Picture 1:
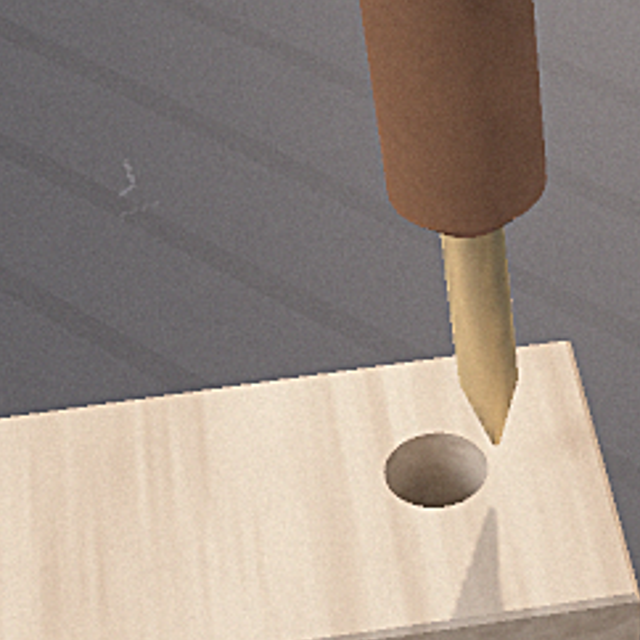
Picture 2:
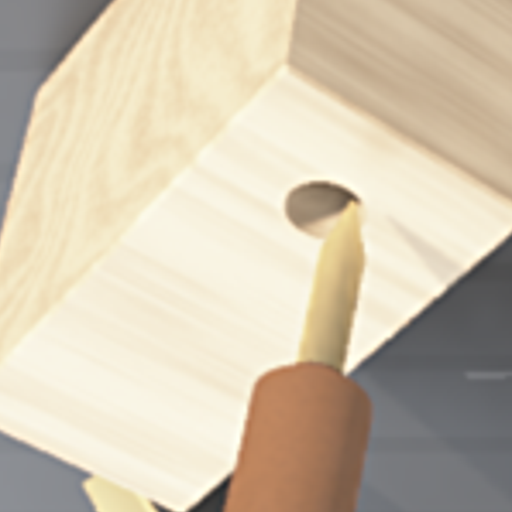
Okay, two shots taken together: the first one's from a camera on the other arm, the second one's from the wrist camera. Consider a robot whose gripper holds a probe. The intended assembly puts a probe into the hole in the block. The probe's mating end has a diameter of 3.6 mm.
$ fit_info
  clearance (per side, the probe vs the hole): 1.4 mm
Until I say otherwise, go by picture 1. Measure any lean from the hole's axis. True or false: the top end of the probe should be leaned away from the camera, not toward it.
False
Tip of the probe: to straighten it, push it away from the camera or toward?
Away
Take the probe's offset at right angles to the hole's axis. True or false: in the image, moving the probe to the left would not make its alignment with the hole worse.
True
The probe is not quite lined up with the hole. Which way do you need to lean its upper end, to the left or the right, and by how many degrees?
To the right, 3°
